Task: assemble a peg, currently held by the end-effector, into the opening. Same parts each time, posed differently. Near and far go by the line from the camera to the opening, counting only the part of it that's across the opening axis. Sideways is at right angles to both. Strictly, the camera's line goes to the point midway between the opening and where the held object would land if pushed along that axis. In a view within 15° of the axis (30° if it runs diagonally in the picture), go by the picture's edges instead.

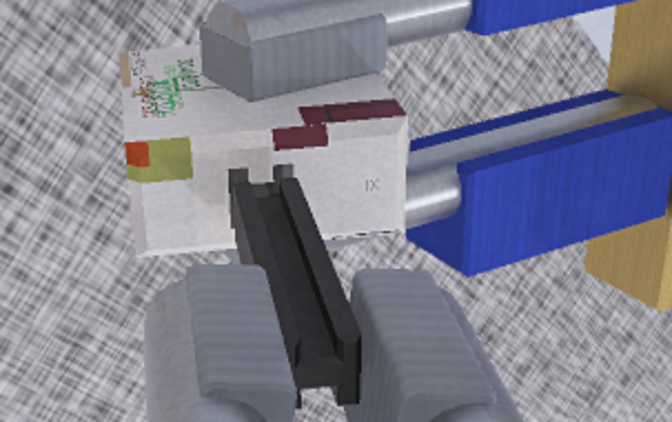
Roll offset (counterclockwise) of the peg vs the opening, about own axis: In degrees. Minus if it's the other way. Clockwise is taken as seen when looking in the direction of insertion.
0

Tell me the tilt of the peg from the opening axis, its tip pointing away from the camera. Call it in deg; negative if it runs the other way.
0

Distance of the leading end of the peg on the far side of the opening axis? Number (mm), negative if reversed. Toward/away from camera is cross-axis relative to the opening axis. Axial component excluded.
0.0

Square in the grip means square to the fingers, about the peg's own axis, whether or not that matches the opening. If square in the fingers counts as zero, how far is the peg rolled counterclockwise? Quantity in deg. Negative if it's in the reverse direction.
7
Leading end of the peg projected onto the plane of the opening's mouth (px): (261, 196)
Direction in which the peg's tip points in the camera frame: [-0.03, -0.48, 0.88]
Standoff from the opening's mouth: 4.5 mm

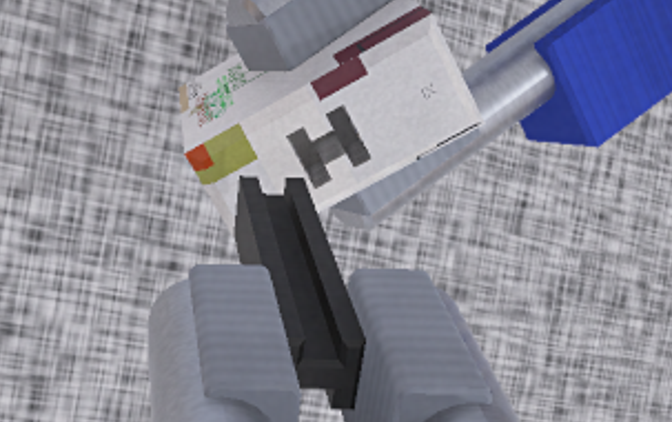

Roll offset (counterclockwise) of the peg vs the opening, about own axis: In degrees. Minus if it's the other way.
-33

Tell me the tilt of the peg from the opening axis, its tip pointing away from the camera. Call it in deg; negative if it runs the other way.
-7

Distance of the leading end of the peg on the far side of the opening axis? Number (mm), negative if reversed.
1.6

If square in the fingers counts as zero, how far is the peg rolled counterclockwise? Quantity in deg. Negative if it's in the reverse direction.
0
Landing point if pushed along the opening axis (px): (262, 185)
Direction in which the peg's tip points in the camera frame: [-0.02, -0.49, 0.87]
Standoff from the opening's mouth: 10.4 mm

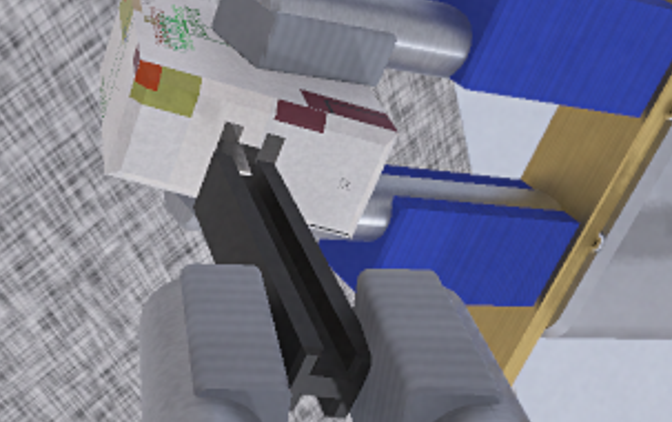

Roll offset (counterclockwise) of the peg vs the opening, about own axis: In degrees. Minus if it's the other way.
1

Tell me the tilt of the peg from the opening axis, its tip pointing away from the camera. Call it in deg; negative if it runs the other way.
-7

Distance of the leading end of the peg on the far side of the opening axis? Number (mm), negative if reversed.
-2.1

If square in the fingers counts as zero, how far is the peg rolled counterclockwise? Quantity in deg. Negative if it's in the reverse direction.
-14
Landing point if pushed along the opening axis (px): (223, 153)
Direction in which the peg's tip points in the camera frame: [-0.16, -0.58, 0.80]
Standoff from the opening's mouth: 12.0 mm

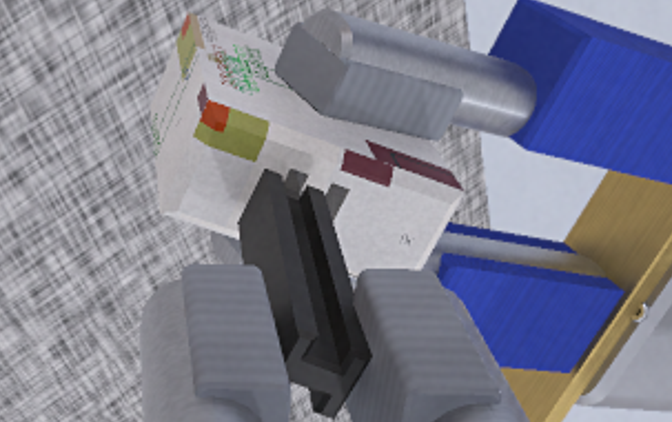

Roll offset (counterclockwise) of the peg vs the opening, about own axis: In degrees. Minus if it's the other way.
-1

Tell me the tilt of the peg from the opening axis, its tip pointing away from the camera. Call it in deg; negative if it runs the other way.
1

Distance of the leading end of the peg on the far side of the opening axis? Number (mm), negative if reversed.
-3.1

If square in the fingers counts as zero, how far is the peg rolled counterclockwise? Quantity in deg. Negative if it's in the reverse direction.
-20
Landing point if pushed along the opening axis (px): (277, 198)
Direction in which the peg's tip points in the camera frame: [0.03, -0.49, 0.87]
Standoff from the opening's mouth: 2.4 mm

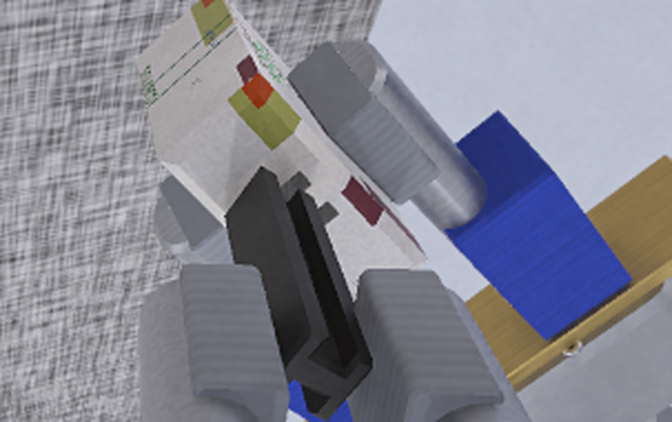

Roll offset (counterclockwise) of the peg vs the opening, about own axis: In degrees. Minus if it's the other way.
15

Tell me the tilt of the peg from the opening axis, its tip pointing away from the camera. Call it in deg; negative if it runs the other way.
2

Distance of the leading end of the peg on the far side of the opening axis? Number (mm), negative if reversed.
-3.6

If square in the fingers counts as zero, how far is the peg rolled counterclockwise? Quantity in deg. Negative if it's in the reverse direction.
-30
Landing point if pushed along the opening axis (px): (267, 203)
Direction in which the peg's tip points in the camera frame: [-0.02, -0.49, 0.87]
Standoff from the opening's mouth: 0.4 mm
